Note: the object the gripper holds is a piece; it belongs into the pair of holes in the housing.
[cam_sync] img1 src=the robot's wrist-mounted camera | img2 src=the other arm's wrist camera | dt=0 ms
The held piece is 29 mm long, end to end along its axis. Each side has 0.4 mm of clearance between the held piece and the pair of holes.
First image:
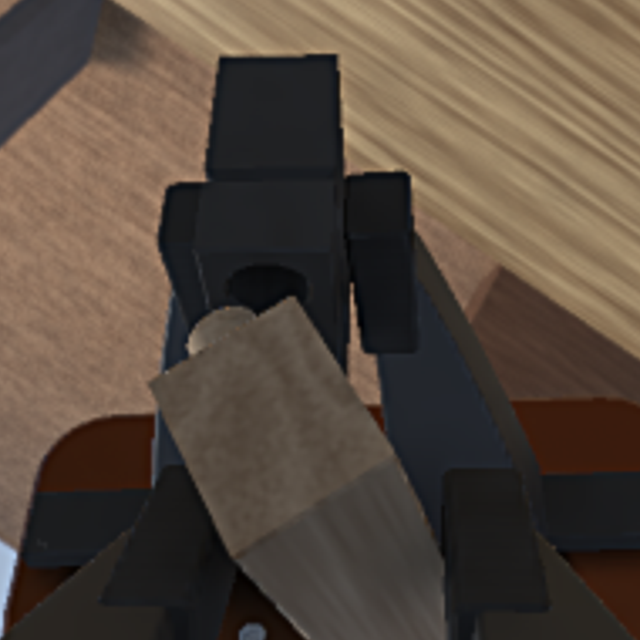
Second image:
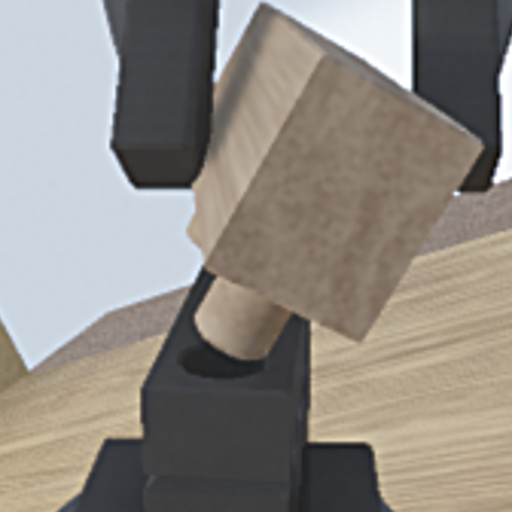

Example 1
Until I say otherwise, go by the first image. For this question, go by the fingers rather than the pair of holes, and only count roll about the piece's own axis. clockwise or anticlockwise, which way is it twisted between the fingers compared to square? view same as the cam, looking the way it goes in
anticlockwise
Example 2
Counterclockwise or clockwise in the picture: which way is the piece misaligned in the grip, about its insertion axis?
counterclockwise
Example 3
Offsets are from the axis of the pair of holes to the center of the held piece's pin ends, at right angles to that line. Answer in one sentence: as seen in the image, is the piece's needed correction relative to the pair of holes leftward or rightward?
Its needed correction is rightward.
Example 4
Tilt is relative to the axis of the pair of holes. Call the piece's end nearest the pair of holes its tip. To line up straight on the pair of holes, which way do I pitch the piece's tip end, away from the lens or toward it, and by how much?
Toward the lens, 9.2°
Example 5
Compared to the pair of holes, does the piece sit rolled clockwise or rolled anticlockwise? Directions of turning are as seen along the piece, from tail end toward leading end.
Anticlockwise
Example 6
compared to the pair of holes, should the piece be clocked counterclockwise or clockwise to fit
clockwise
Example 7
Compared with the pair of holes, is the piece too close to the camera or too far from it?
Too far
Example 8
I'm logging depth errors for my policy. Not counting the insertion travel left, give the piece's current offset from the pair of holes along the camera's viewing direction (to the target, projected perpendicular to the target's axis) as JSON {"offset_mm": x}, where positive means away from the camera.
{"offset_mm": 2.3}
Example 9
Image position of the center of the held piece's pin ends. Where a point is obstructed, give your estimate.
(260, 392)
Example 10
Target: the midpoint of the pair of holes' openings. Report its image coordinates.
(280, 360)
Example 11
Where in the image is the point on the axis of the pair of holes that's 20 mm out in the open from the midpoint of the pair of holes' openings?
(269, 526)
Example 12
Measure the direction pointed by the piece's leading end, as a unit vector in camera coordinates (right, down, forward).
[-0.47, -0.63, 0.62]
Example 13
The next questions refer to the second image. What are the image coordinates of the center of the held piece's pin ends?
(218, 288)
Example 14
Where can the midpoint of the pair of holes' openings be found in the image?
(241, 308)
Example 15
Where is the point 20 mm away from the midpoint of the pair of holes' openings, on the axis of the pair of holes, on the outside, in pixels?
(241, 131)
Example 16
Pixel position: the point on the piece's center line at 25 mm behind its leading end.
(333, 87)
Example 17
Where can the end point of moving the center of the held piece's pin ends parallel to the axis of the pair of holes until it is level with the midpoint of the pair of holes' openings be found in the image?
(218, 314)
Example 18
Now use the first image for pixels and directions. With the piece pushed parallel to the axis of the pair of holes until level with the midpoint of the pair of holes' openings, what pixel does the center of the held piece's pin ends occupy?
(262, 369)
